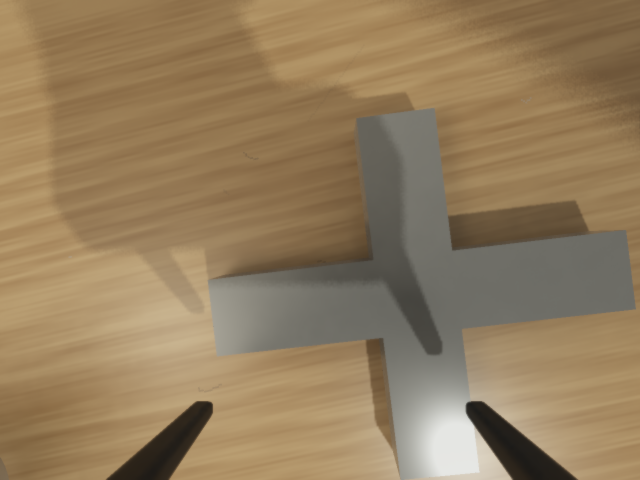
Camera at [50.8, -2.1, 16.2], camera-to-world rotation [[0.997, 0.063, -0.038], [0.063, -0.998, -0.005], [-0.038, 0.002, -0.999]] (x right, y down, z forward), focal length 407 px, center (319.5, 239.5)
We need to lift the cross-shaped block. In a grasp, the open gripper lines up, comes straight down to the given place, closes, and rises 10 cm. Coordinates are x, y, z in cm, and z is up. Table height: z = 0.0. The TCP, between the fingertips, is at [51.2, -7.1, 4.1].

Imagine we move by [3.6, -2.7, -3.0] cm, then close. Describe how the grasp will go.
It's held firmly, and lifts cleanly.

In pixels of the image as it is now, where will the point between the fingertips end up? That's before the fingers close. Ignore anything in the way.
[430, 454]

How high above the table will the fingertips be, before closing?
1.1 cm
